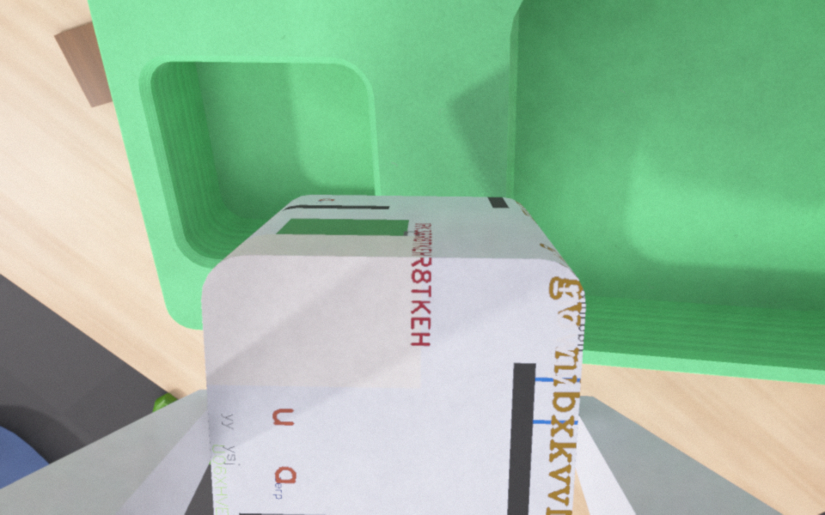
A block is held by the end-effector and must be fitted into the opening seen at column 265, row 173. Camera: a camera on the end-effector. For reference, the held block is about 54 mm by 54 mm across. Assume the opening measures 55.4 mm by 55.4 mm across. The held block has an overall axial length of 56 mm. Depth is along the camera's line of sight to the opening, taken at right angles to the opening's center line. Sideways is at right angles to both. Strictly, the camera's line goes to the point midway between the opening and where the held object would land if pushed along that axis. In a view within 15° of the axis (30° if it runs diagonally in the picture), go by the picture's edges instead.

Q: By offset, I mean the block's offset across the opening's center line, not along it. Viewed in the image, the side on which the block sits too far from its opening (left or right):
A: Right
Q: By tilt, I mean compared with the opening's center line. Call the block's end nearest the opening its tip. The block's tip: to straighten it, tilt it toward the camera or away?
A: Toward, by 20°.
